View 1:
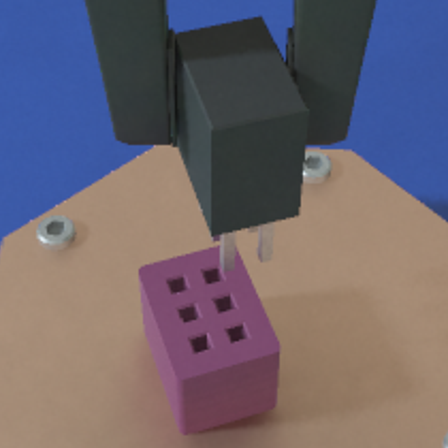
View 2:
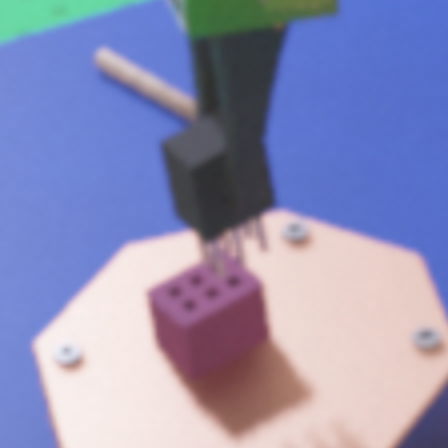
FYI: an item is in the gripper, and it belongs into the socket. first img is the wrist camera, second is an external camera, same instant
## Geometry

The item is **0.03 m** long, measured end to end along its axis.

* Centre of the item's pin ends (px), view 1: (234, 232)
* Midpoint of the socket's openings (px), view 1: (207, 307)
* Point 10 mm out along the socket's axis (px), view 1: (206, 261)
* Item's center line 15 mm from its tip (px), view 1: (236, 156)
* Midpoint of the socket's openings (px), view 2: (204, 286)
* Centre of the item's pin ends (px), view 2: (235, 256)
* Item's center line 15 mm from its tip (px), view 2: (223, 196)
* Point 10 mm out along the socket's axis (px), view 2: (197, 246)
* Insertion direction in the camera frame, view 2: [0.04, 0.73, 0.69]
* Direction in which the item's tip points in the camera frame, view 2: [0.07, 0.71, 0.70]
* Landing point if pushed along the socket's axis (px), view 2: (240, 289)
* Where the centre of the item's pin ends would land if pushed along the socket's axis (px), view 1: (234, 271)
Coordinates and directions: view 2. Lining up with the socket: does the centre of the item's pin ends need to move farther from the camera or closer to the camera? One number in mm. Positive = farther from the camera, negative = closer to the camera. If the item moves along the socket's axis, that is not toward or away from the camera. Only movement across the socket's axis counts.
+2.5
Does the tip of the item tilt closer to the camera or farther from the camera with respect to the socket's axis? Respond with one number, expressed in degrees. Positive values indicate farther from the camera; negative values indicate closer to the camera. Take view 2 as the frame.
+1
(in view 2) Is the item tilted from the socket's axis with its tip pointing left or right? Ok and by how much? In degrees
2° right
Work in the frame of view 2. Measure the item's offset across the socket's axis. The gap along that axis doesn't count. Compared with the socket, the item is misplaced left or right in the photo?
Right
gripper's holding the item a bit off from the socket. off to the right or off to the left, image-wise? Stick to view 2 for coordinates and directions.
to the right
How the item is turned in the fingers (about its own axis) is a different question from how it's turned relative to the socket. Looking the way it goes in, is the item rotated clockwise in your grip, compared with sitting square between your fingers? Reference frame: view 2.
No
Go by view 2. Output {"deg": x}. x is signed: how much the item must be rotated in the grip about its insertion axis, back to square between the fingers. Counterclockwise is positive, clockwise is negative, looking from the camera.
{"deg": -17}
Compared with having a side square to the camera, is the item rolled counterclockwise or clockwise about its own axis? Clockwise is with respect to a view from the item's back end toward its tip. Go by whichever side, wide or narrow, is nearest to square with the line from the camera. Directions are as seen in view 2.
Counterclockwise
